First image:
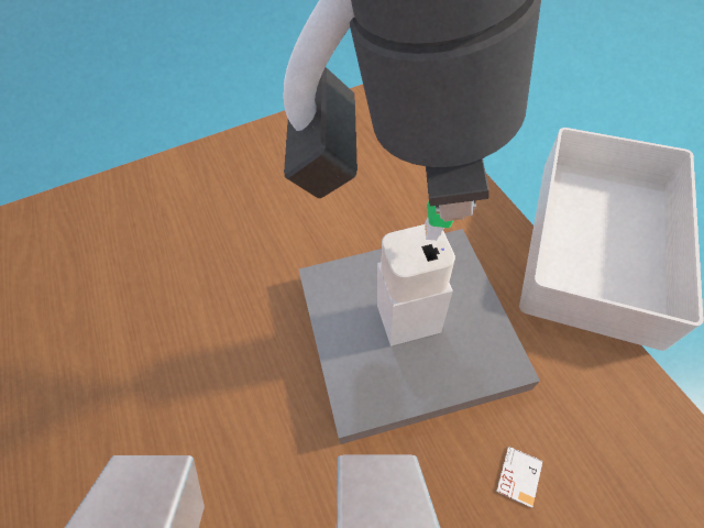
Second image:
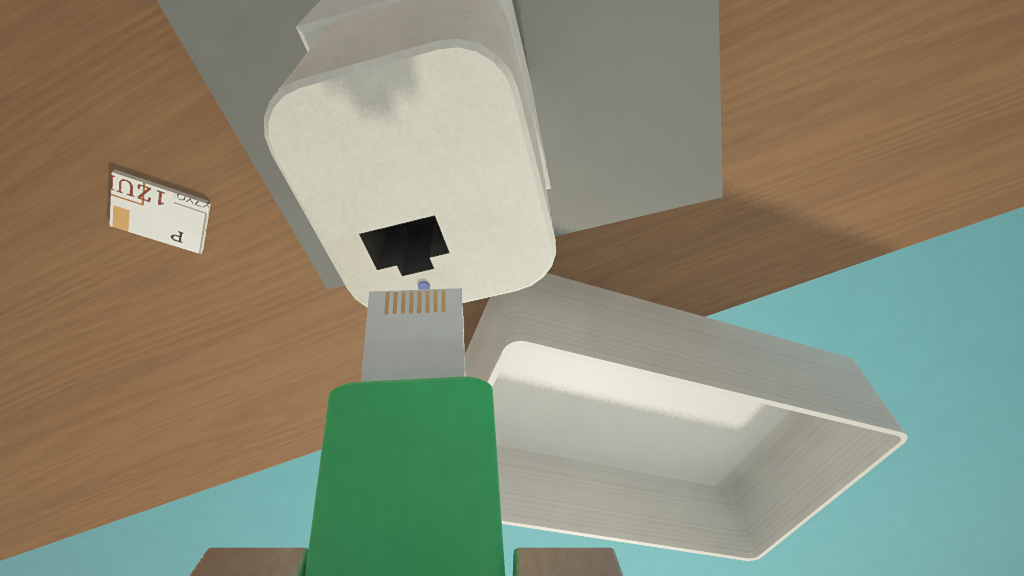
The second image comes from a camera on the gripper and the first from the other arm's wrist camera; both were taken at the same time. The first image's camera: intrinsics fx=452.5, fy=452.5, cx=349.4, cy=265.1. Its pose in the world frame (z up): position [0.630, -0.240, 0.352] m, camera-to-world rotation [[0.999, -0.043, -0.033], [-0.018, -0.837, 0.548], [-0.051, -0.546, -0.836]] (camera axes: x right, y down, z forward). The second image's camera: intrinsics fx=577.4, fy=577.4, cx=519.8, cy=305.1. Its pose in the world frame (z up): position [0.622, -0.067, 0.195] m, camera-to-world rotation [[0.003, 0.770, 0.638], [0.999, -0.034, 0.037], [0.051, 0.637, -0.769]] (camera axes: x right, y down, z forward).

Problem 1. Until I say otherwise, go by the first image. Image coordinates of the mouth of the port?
(429, 252)
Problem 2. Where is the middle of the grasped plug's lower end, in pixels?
(430, 232)
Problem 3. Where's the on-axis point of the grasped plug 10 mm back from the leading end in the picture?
(435, 221)
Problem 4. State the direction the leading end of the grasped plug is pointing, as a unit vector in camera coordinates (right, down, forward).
[-0.16, 0.57, 0.80]
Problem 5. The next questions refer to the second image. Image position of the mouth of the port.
(405, 243)
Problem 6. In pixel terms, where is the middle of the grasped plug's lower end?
(418, 304)
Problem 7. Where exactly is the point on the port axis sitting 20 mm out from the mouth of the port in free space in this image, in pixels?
(388, 331)
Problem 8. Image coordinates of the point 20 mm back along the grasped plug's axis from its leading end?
(414, 446)
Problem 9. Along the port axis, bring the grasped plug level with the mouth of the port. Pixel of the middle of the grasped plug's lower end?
(427, 238)
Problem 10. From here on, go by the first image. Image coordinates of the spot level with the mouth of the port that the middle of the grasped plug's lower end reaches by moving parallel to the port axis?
(427, 248)
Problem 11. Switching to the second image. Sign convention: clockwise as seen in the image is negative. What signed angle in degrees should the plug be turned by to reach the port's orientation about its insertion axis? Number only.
16
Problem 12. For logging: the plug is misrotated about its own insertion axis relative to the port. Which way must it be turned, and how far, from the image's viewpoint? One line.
counterclockwise 16 degrees
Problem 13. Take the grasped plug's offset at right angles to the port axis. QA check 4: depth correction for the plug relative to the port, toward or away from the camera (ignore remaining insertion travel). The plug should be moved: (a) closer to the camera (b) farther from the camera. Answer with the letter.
b
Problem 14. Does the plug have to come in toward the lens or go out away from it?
out
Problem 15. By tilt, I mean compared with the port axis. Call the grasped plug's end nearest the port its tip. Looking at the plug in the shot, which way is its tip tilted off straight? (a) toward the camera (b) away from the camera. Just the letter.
a
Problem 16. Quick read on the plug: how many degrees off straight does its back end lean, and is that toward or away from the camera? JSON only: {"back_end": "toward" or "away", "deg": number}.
{"back_end": "away", "deg": 11}
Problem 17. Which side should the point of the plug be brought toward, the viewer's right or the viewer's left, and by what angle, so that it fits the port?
The viewer's right, 5°
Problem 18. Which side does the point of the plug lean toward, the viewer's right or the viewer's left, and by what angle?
The viewer's left, 5°
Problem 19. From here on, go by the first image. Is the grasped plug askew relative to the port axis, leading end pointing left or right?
Left
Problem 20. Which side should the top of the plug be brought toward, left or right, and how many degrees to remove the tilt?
Left, 11°
